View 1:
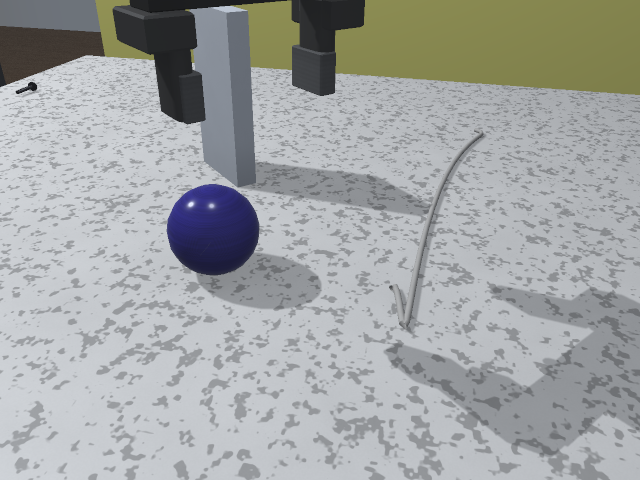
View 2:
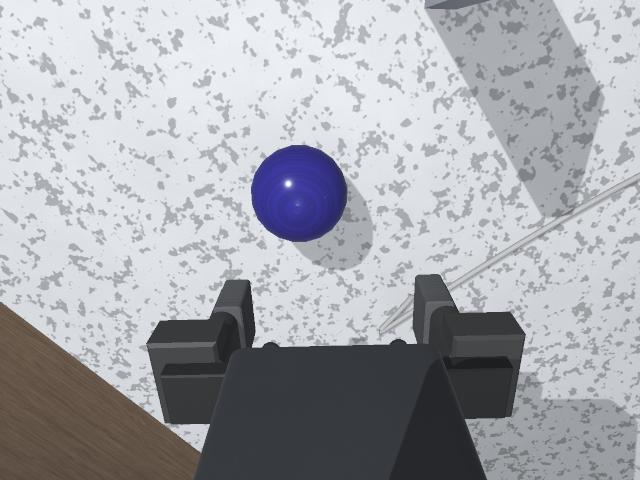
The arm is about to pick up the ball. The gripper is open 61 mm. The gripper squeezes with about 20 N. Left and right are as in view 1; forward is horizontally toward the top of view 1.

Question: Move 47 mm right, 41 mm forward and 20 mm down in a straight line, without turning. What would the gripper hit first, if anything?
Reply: Nothing
